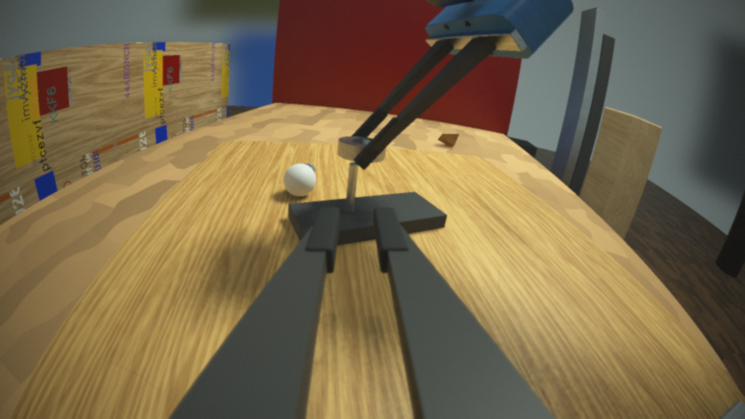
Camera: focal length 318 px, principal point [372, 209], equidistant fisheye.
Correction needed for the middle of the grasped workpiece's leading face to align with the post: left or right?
left
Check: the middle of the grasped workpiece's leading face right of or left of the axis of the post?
right
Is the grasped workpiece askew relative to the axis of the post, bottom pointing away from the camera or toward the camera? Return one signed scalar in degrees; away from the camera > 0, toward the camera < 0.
-2
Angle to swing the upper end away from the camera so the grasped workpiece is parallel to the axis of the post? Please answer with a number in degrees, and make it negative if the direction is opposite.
-2
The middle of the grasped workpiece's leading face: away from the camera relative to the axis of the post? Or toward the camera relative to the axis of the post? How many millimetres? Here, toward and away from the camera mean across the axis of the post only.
Hard to tell from this view: probably between 2 mm toward and 8 mm away. I'd look again from closer, or from another side.
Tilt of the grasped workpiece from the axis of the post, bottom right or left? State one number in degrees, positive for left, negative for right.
0
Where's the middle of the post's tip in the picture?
[353, 163]
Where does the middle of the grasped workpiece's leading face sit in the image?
[361, 156]
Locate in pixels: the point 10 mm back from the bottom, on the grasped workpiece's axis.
[362, 142]
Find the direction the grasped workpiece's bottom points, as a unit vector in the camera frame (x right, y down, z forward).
[-0.12, 0.91, 0.40]
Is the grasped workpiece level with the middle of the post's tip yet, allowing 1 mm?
no
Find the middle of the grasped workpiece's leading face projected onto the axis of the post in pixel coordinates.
[354, 156]
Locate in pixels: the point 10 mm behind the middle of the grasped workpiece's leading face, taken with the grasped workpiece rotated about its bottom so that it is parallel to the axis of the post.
[362, 142]
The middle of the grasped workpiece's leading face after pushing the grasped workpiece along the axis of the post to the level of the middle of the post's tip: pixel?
[360, 162]
